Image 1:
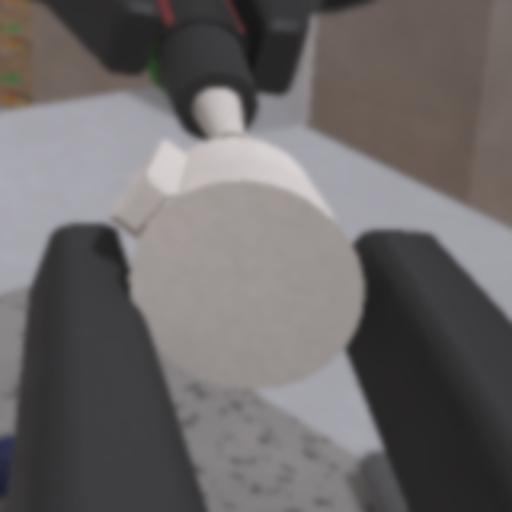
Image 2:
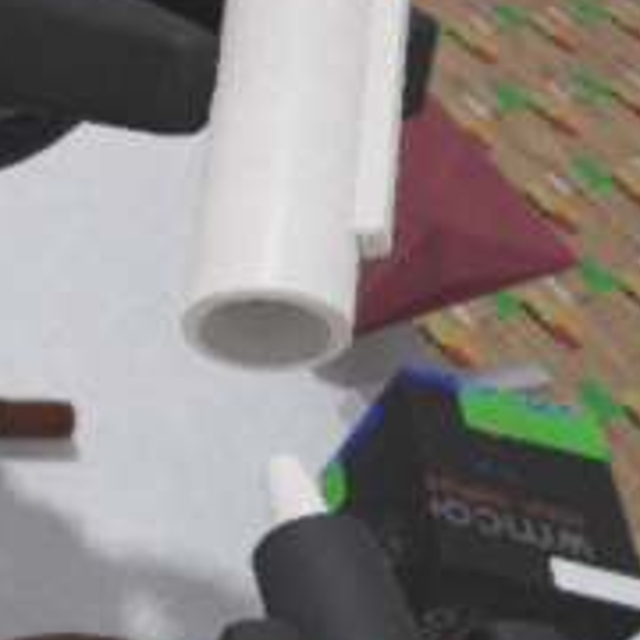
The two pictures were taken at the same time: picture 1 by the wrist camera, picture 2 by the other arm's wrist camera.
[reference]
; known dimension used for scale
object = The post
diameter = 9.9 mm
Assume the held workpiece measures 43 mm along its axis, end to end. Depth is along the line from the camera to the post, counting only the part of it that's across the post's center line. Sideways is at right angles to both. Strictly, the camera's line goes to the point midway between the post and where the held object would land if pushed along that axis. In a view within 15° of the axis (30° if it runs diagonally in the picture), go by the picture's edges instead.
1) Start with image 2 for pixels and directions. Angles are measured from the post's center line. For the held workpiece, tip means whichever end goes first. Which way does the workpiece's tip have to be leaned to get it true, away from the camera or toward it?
Toward
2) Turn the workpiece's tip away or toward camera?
toward
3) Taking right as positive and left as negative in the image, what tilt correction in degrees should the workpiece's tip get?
22°
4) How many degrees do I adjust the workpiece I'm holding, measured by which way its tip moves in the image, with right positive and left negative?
22°
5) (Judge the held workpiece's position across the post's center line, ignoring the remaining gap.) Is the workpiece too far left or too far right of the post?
right
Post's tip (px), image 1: (230, 143)
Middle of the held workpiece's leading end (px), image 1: (234, 209)
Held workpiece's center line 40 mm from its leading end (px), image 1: (242, 278)
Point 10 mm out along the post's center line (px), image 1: (247, 188)
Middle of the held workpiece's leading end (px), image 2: (263, 334)
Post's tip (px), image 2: (281, 468)
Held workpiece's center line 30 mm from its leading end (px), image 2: (294, 68)
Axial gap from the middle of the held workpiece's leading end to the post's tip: 16.1 mm
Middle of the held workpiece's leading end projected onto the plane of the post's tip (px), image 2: (314, 463)
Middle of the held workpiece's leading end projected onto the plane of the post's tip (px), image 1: (208, 134)
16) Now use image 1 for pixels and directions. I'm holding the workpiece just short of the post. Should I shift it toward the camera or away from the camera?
I should shift it away from the camera.
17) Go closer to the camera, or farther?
Farther.
